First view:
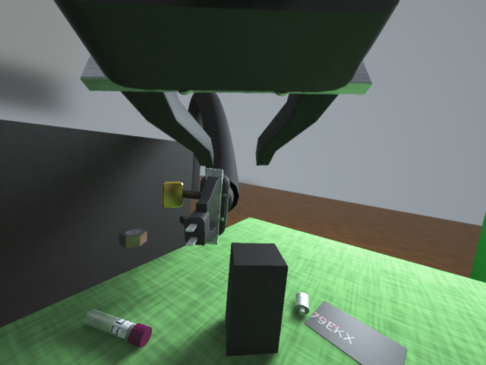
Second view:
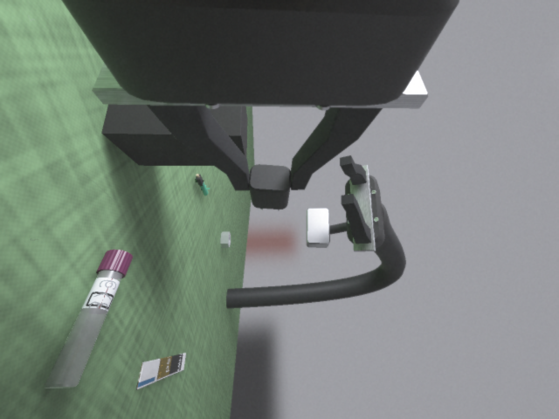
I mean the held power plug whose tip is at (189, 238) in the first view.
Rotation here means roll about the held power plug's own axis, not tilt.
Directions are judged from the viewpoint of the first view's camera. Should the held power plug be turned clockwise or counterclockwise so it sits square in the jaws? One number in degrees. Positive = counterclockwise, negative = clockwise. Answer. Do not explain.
-5.1
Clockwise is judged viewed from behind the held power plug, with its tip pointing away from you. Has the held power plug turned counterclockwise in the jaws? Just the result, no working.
no
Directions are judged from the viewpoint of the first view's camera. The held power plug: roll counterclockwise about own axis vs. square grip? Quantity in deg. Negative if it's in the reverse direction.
5.1
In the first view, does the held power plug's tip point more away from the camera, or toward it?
toward
